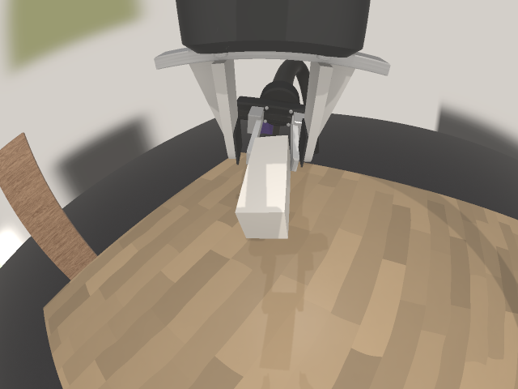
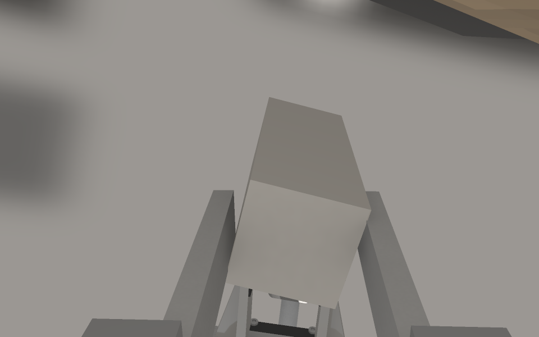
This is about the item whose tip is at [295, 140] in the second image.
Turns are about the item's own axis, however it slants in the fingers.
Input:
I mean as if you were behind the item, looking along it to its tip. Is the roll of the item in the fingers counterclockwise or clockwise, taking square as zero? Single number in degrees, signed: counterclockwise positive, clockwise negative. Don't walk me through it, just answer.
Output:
-15
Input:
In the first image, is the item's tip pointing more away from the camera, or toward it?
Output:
toward
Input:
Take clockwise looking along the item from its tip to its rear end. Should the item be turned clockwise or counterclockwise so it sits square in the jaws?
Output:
clockwise
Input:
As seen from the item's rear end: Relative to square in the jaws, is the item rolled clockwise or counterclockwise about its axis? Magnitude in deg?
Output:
15° clockwise
